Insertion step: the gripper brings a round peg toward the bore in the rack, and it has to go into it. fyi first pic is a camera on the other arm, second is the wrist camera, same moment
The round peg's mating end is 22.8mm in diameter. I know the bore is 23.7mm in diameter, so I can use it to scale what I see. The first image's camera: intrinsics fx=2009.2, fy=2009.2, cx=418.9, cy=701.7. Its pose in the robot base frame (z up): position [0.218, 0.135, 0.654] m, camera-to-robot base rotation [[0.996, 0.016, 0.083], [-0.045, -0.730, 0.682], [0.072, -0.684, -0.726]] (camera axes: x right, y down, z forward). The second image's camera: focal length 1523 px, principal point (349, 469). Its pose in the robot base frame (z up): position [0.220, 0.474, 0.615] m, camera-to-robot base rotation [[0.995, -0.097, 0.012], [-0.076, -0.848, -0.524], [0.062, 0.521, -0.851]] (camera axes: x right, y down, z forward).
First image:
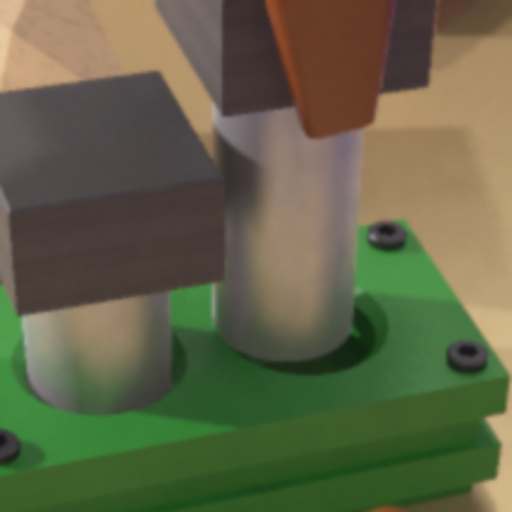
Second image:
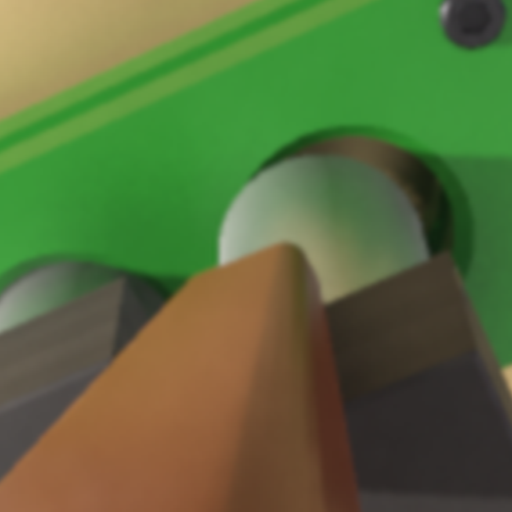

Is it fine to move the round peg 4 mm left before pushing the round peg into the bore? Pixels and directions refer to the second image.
Not yet. That move goes the wrong way. Move the round peg 4 mm right. Then guide it straight in.
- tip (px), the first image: (282, 318)
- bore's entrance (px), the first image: (304, 323)
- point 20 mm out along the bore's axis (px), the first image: (308, 218)
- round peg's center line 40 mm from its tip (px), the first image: (288, 97)
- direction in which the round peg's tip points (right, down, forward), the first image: [-0.07, 0.68, 0.73]
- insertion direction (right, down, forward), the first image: [-0.07, 0.68, 0.73]
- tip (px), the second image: (321, 251)
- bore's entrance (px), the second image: (352, 243)
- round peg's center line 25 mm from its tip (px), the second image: (333, 352)
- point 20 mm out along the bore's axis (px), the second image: (365, 320)
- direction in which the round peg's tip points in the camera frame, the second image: [-0.06, -0.52, 0.85]
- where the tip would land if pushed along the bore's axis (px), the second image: (321, 248)
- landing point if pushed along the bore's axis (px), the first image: (282, 323)

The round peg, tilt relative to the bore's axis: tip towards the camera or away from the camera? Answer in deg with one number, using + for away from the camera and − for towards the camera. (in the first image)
0

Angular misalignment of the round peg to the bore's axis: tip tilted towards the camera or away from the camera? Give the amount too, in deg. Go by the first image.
0°
